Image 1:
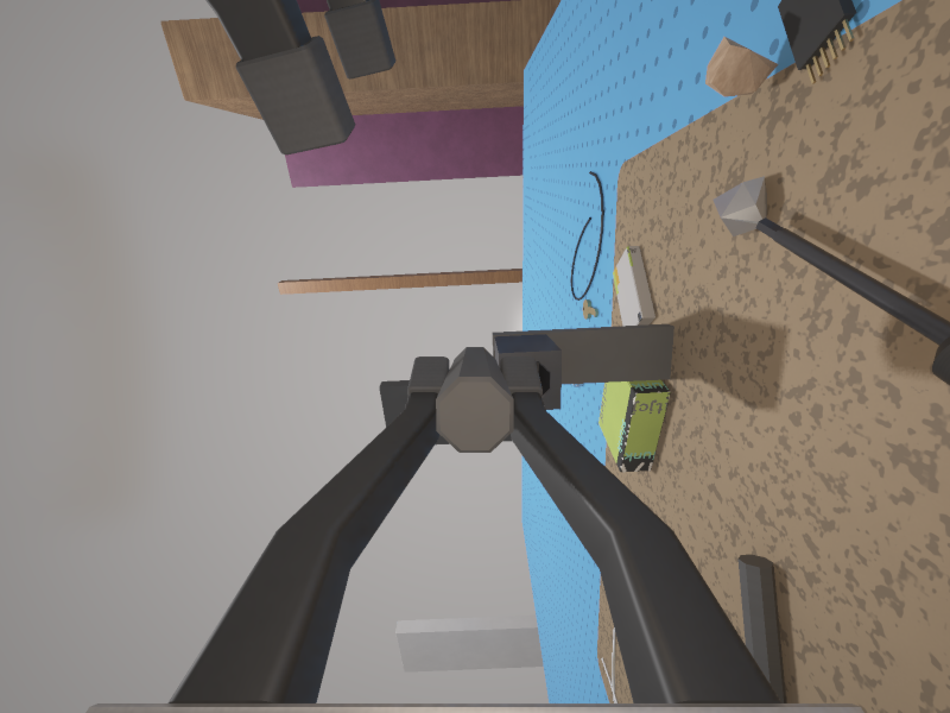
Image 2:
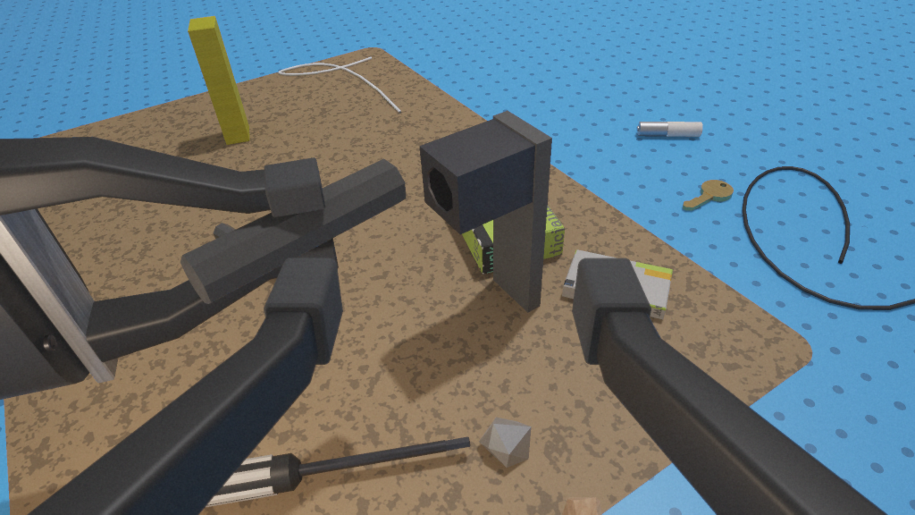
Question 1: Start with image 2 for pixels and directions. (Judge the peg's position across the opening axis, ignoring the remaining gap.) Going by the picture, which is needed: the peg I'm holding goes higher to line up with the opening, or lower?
lower

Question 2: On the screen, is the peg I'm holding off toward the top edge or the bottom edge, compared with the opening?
top

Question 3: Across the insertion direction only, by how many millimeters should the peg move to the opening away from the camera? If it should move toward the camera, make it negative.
+28 mm

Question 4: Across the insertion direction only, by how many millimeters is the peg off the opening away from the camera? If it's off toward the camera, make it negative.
-28 mm

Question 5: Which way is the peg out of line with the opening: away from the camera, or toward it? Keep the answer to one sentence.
It is out of line toward the camera.

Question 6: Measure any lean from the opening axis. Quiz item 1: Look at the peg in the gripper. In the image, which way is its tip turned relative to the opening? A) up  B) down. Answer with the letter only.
A

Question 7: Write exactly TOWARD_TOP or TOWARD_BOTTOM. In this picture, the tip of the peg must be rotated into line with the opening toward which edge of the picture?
TOWARD_BOTTOM

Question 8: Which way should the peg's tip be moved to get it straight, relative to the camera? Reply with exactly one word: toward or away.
toward

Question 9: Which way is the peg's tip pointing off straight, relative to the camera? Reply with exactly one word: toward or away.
away

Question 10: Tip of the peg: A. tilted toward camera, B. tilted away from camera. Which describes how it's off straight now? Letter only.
B
